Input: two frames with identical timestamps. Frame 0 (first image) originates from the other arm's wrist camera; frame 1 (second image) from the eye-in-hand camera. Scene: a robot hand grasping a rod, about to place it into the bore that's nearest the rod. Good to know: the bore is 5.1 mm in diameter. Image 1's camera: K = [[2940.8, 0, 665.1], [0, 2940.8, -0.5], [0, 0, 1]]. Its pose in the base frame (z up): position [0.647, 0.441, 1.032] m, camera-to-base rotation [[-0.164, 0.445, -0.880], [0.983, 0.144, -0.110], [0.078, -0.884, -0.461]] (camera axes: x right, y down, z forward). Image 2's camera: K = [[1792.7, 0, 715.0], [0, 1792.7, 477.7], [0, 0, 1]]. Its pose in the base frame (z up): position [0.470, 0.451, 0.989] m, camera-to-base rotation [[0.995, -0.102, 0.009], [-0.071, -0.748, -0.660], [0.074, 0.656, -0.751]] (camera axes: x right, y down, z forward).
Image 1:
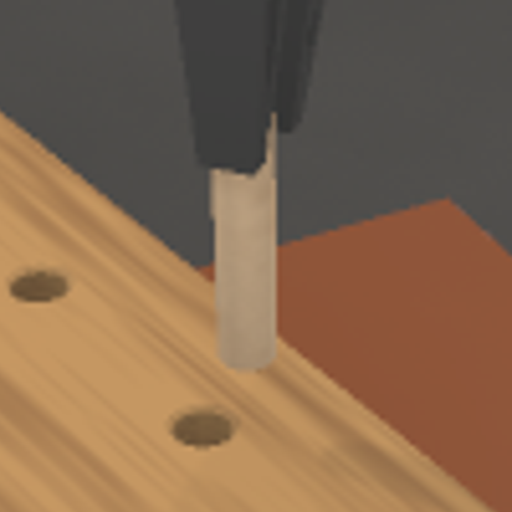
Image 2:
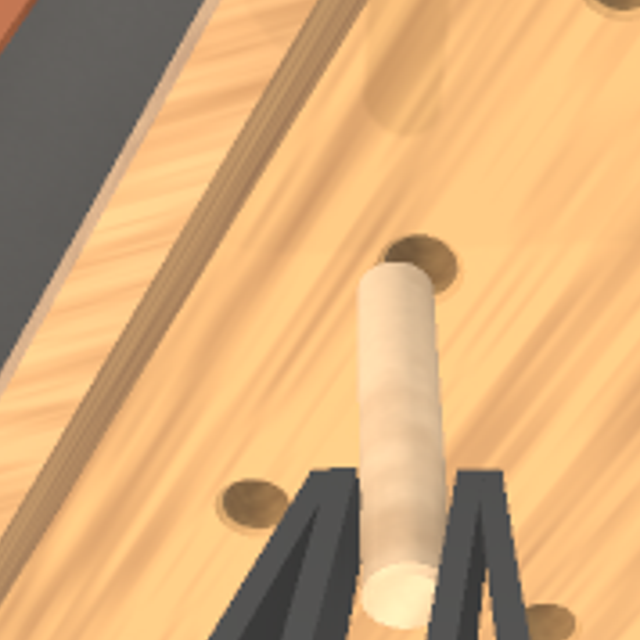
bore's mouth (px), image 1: (203, 425)
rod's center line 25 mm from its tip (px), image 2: (405, 548)
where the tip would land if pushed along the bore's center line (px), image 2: (401, 228)
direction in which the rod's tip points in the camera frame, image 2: [-0.16, -0.65, 0.74]
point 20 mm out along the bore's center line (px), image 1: (204, 222)
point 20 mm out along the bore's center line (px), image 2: (404, 455)
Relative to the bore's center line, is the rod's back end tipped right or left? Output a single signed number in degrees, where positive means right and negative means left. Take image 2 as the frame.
+5
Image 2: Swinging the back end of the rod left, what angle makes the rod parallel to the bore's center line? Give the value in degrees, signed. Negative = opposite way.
+5
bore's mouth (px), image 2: (420, 270)
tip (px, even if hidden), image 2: (395, 289)
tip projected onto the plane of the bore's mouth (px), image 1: (246, 427)
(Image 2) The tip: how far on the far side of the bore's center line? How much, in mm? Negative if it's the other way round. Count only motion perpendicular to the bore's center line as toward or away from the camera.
-3.3
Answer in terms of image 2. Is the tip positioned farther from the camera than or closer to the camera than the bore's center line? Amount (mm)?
closer, 3.3 mm
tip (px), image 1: (247, 356)
